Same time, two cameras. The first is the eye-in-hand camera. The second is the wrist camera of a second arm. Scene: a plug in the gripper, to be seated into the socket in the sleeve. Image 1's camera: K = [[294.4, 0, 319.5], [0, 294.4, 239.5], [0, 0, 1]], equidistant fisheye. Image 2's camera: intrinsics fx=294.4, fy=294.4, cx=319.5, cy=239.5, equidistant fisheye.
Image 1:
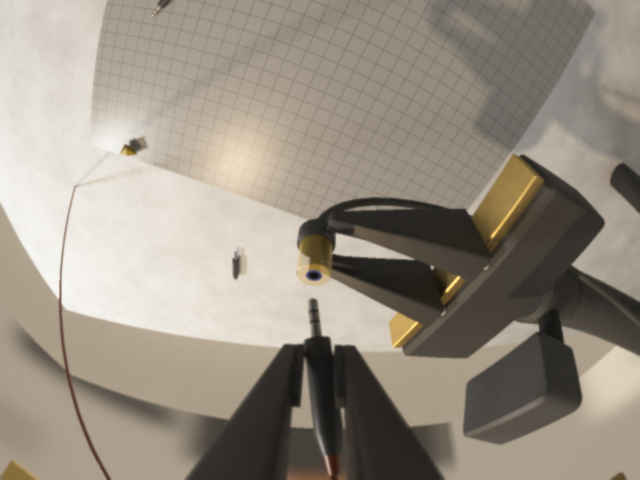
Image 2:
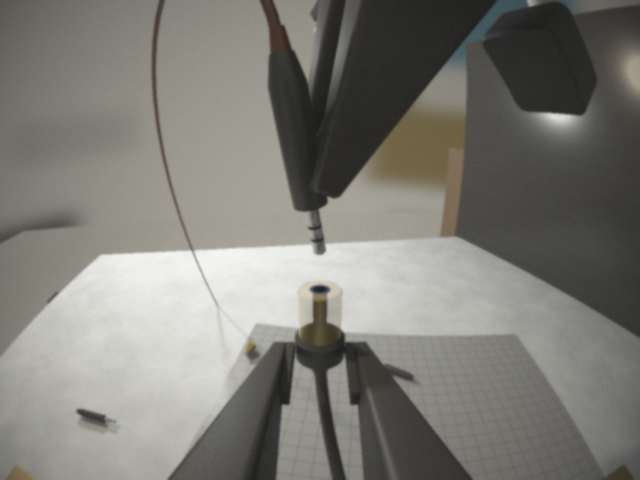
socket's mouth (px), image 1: (313, 275)
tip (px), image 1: (312, 299)
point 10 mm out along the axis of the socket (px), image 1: (312, 298)
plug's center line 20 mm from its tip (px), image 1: (319, 358)
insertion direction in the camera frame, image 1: [0.04, -0.66, 0.75]
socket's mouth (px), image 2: (320, 289)
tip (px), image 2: (320, 252)
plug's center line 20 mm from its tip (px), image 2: (306, 180)
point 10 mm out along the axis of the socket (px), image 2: (320, 255)
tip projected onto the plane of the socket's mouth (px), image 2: (320, 289)
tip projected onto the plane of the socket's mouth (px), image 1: (313, 275)
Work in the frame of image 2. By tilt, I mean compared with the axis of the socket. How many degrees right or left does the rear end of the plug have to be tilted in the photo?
9° right.
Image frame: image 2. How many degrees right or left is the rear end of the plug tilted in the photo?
9° left.
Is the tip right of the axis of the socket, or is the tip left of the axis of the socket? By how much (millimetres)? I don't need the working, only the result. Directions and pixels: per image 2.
0.0 mm
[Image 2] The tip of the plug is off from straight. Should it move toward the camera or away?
toward
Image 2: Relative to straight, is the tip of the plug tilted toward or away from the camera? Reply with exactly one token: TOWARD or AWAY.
AWAY
